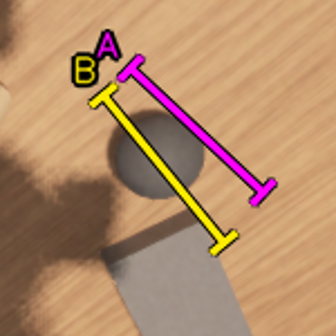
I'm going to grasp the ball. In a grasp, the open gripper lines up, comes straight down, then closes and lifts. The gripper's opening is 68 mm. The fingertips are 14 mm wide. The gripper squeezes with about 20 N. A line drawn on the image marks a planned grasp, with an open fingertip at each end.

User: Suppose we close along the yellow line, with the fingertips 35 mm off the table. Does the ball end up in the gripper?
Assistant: No
